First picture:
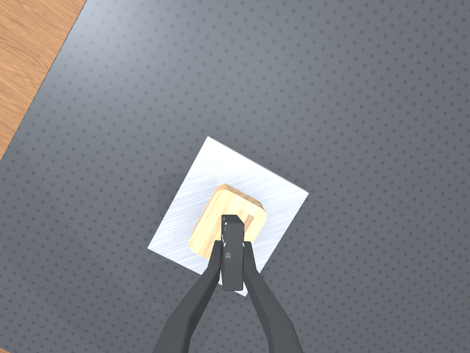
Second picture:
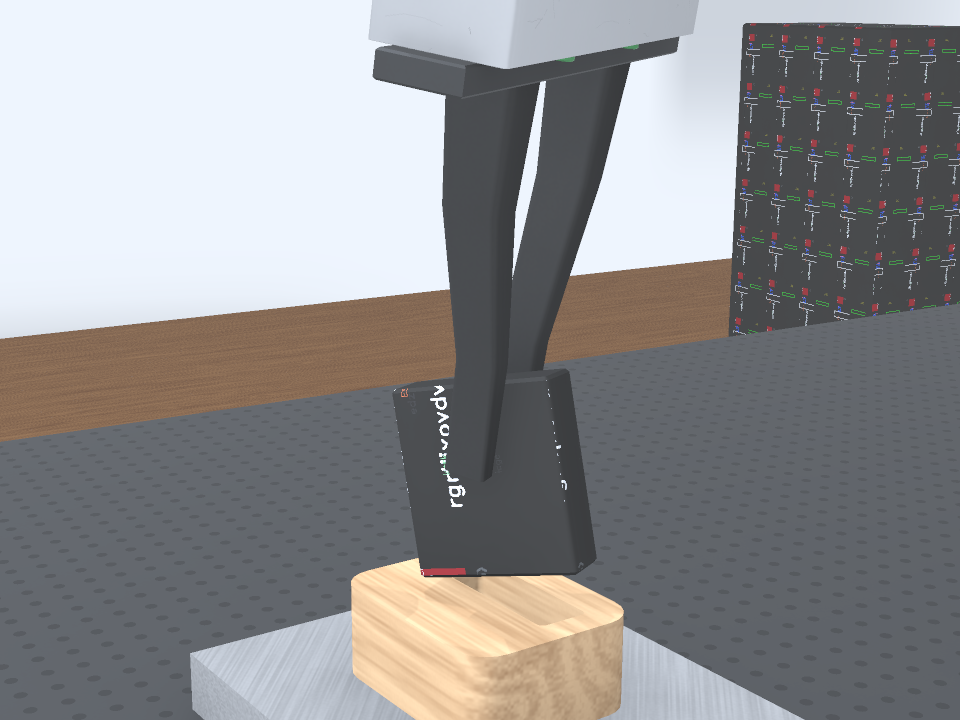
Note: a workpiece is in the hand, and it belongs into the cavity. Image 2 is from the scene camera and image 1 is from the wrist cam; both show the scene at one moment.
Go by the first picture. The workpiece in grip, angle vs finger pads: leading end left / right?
left

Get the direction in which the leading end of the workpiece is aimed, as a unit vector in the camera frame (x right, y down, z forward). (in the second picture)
[0.15, 0.98, 0.10]

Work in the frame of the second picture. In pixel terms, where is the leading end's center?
(508, 569)

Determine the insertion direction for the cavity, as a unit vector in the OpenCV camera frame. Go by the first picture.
[-0.03, -0.17, 0.98]

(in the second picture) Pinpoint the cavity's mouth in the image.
(509, 590)

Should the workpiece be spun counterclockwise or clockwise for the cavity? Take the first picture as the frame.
Clockwise

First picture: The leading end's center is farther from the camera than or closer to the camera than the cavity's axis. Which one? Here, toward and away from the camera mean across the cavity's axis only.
farther

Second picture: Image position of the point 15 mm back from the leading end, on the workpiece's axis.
(498, 507)

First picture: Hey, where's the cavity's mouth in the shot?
(234, 235)

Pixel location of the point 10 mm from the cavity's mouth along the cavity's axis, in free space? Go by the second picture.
(509, 550)

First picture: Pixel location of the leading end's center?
(228, 241)

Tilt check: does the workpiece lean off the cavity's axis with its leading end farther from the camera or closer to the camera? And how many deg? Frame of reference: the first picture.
11 degrees farther

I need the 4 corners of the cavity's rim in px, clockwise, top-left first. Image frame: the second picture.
(437, 568), (480, 557), (586, 613), (541, 626)

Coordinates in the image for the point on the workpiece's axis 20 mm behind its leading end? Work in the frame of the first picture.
(230, 247)

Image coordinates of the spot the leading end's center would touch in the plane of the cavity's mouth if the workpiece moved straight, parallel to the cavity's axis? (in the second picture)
(508, 598)

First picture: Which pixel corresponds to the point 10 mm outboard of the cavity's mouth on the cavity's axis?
(234, 240)

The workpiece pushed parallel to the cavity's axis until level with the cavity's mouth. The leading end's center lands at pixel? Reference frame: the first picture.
(228, 237)

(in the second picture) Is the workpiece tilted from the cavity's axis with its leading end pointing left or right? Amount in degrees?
9 degrees right

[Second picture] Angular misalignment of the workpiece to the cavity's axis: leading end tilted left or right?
right
